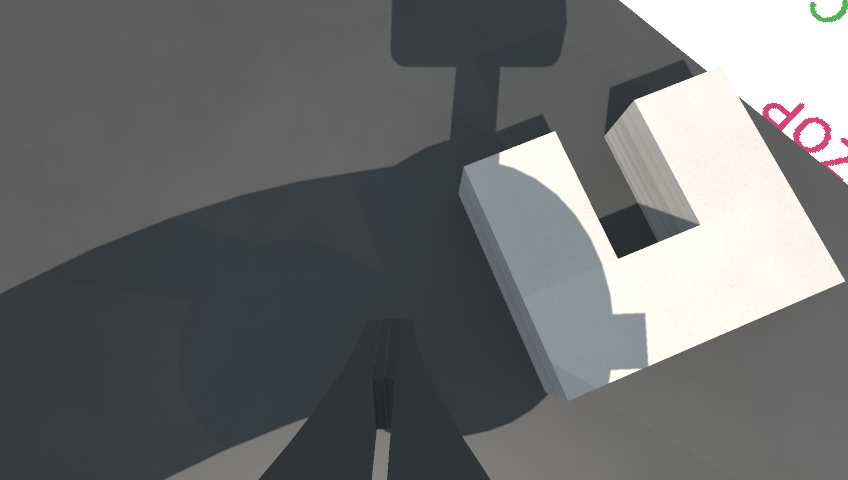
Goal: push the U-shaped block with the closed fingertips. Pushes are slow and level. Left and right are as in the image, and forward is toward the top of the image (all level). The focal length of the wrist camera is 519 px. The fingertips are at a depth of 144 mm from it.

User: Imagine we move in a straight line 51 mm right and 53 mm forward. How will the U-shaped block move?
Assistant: It slides, and turns clockwise by about 30° (seen from above).
